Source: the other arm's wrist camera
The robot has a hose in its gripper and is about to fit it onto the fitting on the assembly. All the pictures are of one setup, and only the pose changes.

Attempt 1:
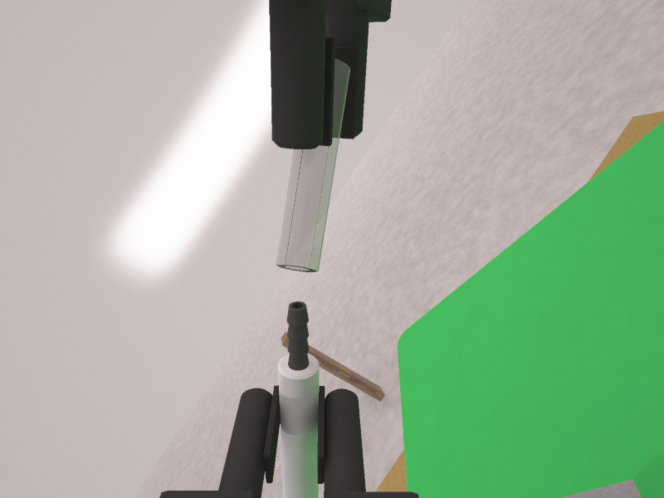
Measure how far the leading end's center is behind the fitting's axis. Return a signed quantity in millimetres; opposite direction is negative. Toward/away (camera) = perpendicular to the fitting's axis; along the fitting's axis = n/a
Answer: -0.1

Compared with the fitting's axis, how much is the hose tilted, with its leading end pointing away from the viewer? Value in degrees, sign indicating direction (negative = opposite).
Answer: -18

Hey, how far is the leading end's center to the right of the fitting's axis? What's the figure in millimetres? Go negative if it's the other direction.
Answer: 0.0
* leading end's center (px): [296, 268]
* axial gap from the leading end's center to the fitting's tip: 11.0 mm

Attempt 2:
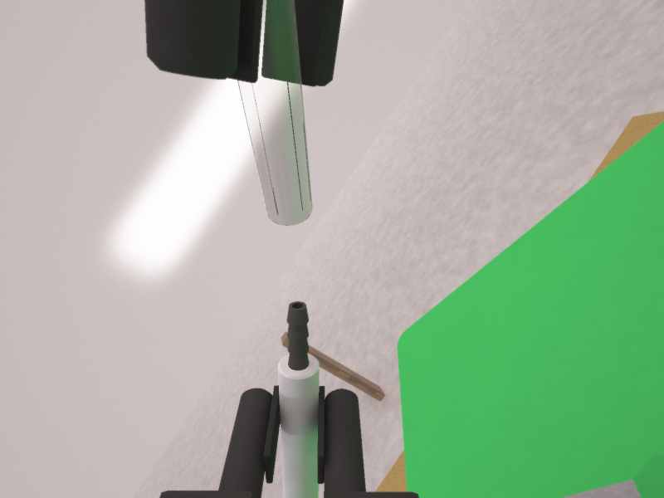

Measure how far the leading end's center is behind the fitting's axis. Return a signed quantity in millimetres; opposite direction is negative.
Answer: 0.0

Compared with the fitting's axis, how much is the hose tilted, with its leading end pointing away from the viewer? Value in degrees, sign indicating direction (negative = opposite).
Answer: 29

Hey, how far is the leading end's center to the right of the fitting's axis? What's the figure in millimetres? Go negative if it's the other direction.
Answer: -1.5
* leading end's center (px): [289, 209]
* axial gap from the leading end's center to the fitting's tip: 26.7 mm
